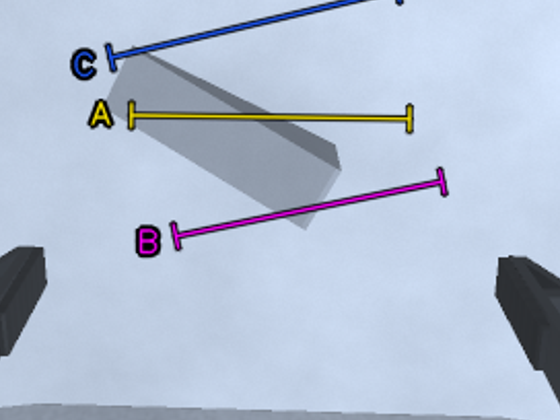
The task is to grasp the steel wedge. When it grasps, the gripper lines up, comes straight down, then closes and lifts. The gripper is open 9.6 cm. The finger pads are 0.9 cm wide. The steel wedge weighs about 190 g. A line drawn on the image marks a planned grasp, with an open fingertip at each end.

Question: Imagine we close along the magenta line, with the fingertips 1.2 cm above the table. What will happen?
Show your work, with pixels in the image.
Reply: Open fingertips: [175, 236] and [442, 181]
Way in: clear.
The fingers overlap it by 0.9 cm from their tips.
They meet a corner or a slope.
That's too steep for friction to hold.
Answer: It slips out as the fingers close.
